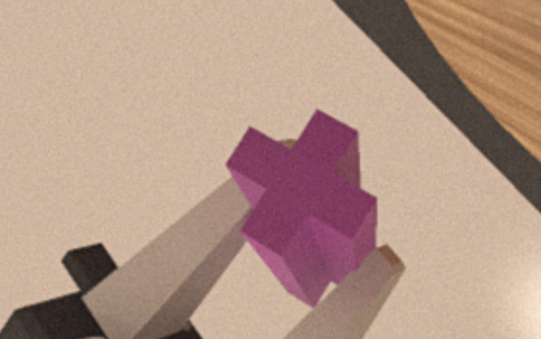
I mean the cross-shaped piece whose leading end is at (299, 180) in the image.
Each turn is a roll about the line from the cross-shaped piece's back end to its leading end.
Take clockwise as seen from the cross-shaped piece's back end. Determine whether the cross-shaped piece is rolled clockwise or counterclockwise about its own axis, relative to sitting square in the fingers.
clockwise
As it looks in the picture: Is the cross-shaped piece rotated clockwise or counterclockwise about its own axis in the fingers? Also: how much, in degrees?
counterclockwise, 20°
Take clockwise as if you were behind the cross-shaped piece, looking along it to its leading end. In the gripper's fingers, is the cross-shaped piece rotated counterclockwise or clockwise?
clockwise
